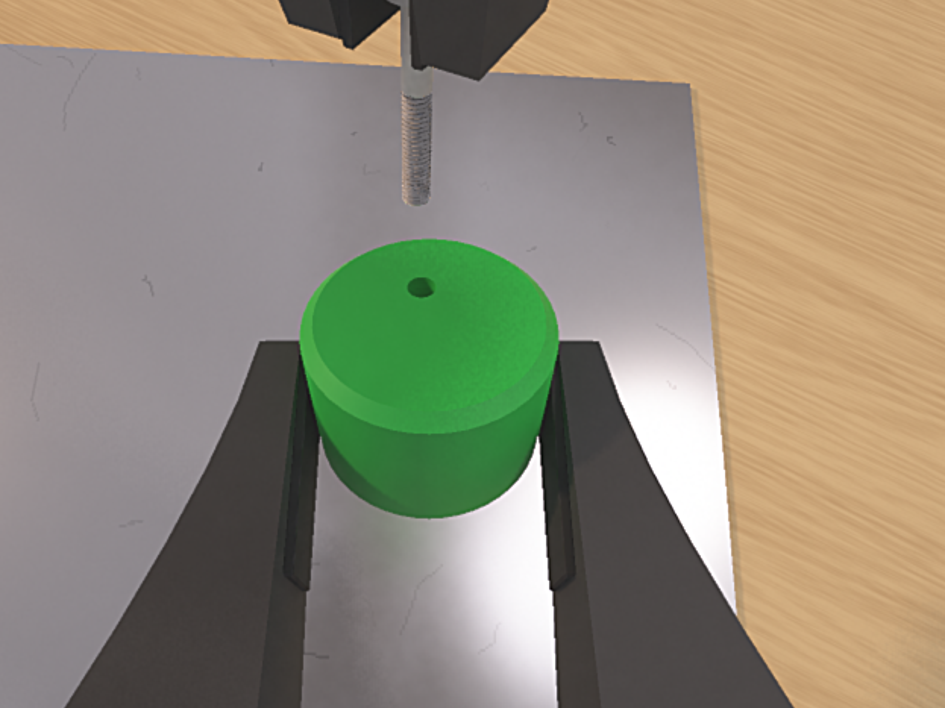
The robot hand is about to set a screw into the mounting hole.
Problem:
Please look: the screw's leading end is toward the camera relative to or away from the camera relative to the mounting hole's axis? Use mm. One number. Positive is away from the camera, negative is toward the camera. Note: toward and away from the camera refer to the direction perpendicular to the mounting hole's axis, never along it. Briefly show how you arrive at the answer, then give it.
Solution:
Tip at [416, 198], mounting hole at [421, 287]
Gap along the axis ≈ 11.1 mm
Pushed straight in, it lands at [417, 275]
Its miss has a component of 11.6 px away from the camera
Scale that way ≈ 5.92 px/mm
Offset = 11.6 / 5.92 = 2.0 mm
Final answer: +2.0
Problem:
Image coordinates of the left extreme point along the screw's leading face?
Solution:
[402, 198]
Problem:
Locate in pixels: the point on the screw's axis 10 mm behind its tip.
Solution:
[416, 109]
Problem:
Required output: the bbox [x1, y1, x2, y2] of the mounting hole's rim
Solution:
[407, 277, 436, 297]
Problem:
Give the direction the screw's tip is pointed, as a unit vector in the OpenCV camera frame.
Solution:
[-0.02, 0.62, 0.79]
